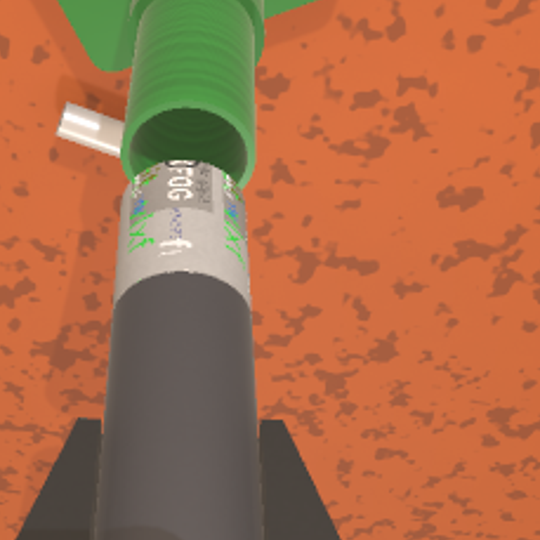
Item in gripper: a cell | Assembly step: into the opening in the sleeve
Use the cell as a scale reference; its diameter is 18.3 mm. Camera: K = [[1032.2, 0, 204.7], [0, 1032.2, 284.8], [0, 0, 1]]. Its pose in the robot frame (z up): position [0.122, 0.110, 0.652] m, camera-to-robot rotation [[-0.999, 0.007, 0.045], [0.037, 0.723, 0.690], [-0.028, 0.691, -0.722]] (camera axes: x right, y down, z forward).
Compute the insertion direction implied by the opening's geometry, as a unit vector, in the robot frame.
[0.00, 0.00, -1.00]
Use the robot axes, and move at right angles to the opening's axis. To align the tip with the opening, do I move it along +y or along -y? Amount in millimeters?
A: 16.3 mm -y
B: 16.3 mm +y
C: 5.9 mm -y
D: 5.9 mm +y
D
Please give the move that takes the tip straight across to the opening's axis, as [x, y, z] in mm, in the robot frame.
[0.4, 5.9, 0.0]
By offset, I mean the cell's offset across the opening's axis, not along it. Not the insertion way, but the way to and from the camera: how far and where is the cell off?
5.9 mm too close to the camera
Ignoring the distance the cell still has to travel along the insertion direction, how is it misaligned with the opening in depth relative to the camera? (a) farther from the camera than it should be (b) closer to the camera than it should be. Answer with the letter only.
b
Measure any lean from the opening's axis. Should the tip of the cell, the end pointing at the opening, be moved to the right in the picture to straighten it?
Yes
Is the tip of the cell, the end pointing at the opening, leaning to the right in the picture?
No
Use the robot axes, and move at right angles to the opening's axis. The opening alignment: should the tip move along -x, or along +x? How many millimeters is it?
0.4 mm +x
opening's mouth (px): [188, 157]
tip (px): [183, 208]
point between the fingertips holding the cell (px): [180, 444]
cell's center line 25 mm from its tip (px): [181, 331]
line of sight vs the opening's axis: 37 degrees
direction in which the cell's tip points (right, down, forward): [-0.01, -0.69, 0.72]
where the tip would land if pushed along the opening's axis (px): [188, 128]
